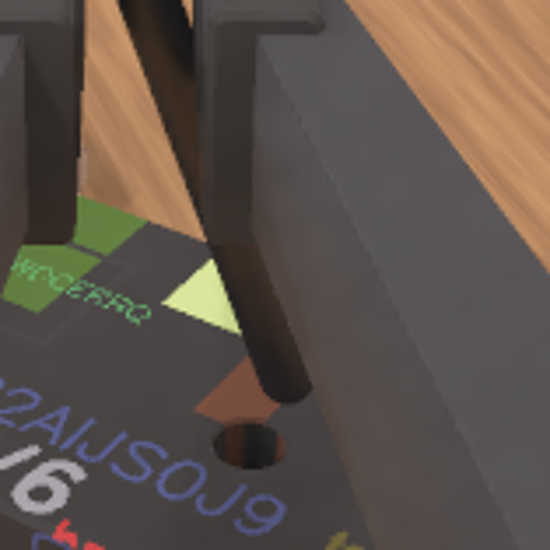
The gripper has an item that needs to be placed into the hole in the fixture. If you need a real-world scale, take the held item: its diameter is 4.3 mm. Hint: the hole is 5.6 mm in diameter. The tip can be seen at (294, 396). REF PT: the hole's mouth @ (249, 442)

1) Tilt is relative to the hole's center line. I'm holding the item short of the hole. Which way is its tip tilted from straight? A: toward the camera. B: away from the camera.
B

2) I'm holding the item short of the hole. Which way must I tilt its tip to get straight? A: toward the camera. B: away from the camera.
A

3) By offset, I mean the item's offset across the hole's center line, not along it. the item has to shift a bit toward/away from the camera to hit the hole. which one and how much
away, 1.3 mm

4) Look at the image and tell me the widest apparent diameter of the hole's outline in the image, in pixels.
72 px

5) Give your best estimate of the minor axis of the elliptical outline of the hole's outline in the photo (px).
47 px

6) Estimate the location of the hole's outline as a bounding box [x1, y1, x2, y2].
[214, 419, 285, 466]

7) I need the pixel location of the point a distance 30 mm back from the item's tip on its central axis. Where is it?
(173, 66)

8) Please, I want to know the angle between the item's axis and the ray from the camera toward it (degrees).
52°

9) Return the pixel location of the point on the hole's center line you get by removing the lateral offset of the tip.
(251, 383)

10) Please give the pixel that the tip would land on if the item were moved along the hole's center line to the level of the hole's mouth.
(292, 456)

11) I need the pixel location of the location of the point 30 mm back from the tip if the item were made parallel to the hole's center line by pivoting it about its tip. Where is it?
(308, 43)
